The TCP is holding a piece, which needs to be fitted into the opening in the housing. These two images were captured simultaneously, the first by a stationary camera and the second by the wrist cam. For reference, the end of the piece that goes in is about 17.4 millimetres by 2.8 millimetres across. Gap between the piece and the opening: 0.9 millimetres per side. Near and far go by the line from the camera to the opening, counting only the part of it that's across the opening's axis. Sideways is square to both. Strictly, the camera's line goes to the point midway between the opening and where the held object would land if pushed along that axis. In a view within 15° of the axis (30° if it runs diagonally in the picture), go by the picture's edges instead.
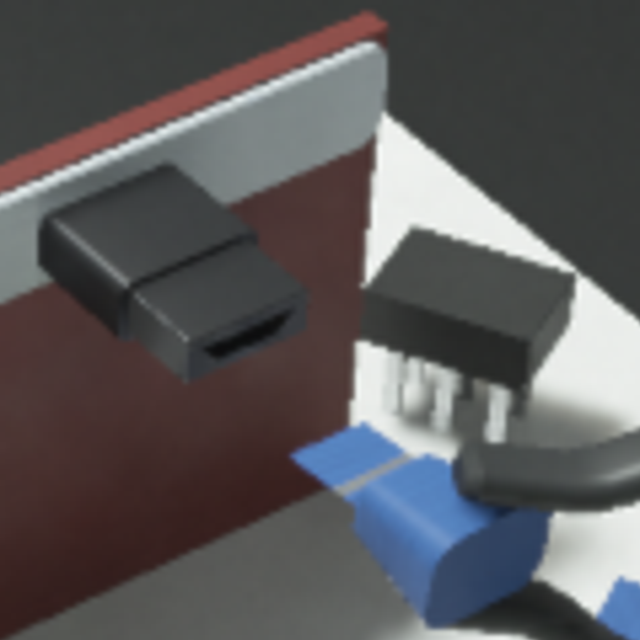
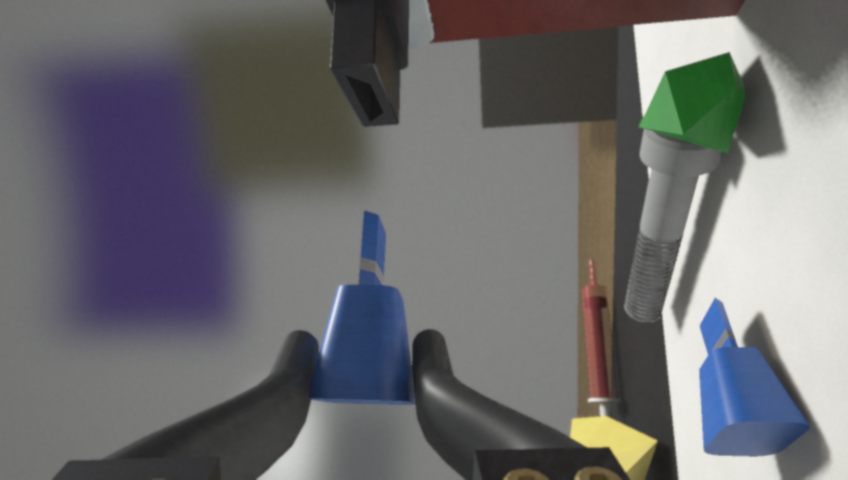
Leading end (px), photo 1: (326,444)
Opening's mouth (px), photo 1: (248,337)
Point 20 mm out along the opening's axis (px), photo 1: (318,397)
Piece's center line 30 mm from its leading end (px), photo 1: (450,536)
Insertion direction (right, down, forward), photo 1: [-0.48, -0.57, 0.67]
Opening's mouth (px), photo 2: (367,99)
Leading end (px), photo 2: (376,224)
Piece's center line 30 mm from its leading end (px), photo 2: (368,357)
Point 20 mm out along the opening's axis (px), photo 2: (364,179)
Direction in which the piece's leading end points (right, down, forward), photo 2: [0.03, -0.94, 0.33]
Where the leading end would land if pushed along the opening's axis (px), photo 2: (380,110)
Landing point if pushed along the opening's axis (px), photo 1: (224,355)

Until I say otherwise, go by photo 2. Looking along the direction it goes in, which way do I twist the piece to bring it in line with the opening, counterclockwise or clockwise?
Twist it 5° counterclockwise.

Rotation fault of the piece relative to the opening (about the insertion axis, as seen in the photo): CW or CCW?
CW

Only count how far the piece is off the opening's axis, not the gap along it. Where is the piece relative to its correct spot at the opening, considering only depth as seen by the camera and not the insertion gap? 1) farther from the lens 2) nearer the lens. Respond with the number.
1

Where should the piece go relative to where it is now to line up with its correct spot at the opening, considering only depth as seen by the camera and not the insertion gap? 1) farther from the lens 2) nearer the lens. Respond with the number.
2

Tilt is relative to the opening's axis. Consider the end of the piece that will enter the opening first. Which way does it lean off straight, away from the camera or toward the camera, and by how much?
Away from the camera, 4°

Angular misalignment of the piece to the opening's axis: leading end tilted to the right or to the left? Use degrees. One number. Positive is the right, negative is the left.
2

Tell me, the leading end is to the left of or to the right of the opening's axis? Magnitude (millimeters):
Right, 3.1 mm

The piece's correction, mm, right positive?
-3.1 mm

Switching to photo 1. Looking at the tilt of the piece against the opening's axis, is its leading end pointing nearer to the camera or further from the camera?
Nearer

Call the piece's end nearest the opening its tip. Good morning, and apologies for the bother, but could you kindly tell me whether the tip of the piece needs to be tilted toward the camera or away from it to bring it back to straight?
Away
